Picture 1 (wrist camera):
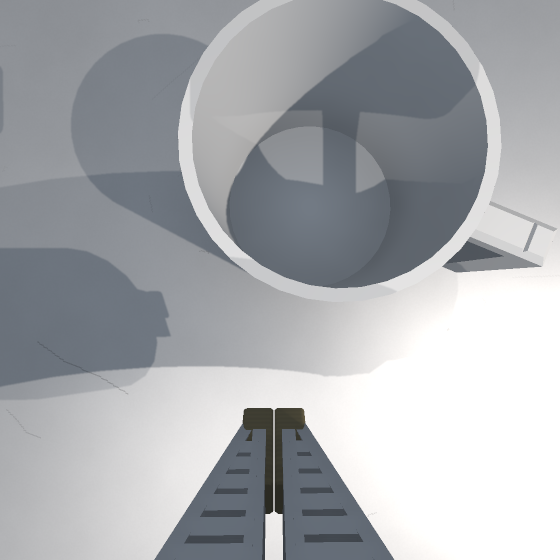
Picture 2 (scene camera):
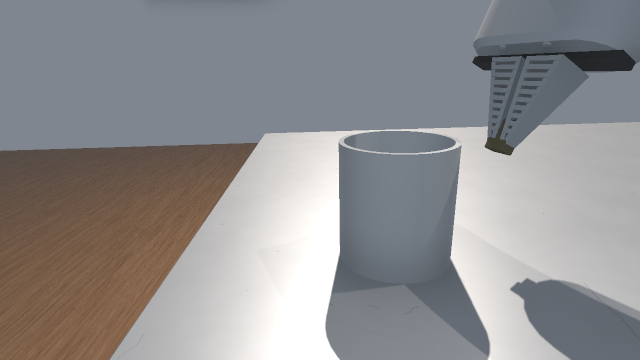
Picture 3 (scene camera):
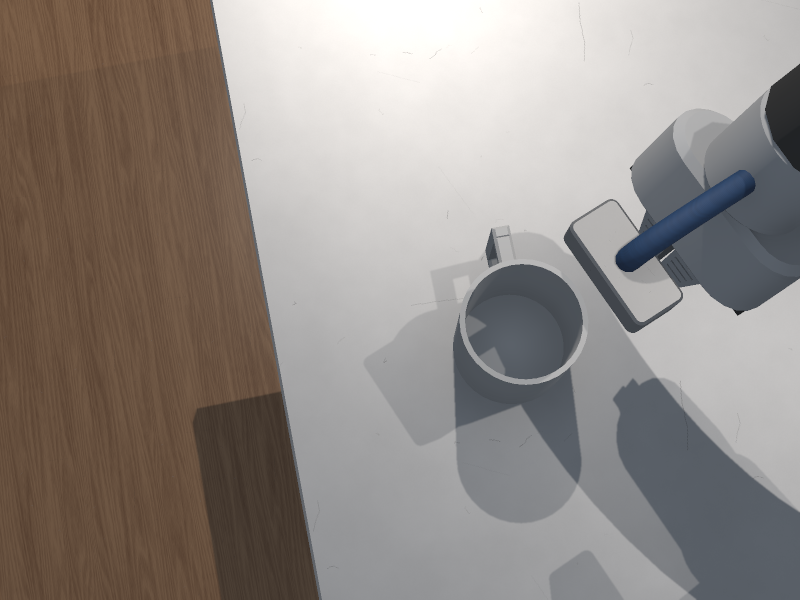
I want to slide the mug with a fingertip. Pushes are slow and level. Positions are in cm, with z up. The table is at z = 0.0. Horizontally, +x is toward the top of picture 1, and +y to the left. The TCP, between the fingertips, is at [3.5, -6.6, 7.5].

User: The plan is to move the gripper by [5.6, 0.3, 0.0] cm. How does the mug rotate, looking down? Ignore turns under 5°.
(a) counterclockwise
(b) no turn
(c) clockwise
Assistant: c
